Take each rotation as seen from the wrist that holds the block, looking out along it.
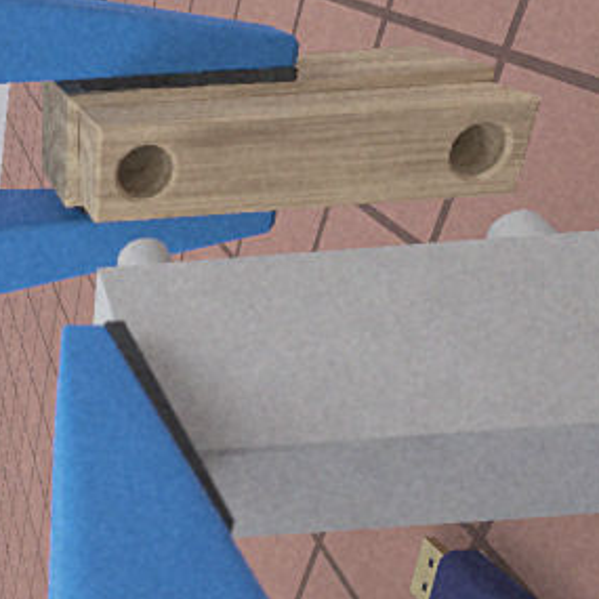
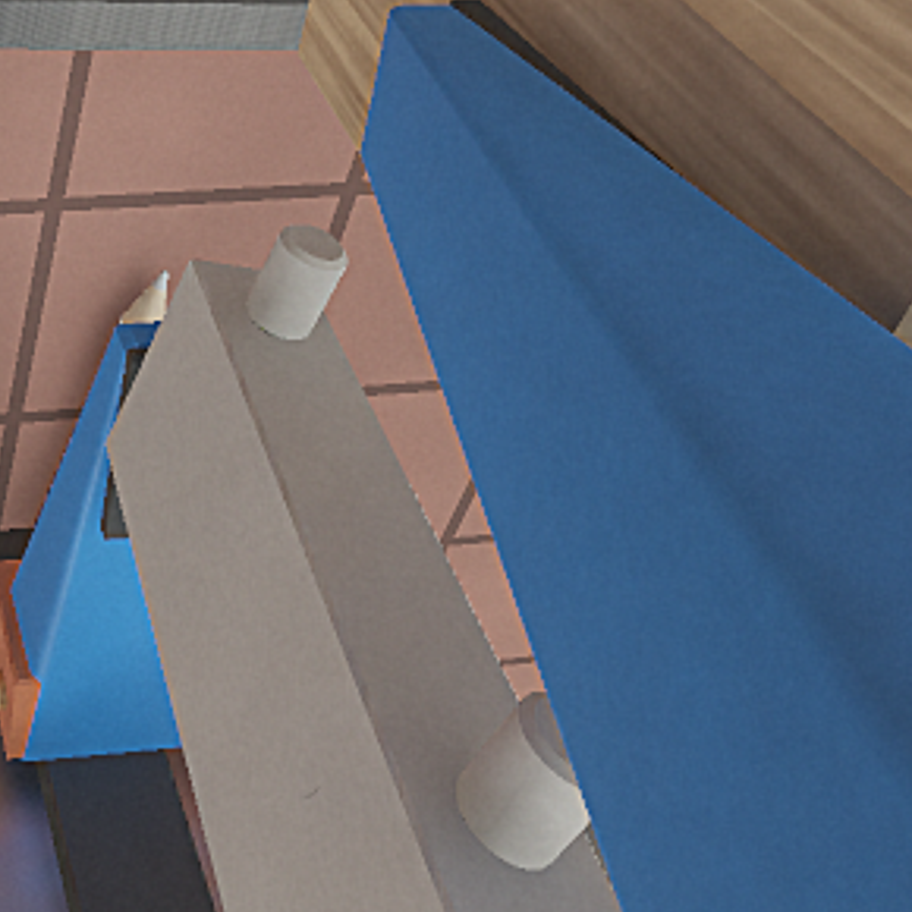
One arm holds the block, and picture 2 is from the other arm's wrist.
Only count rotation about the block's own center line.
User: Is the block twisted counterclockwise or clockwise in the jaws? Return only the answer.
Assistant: Counterclockwise
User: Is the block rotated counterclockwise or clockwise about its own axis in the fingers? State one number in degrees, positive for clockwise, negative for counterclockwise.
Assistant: -4
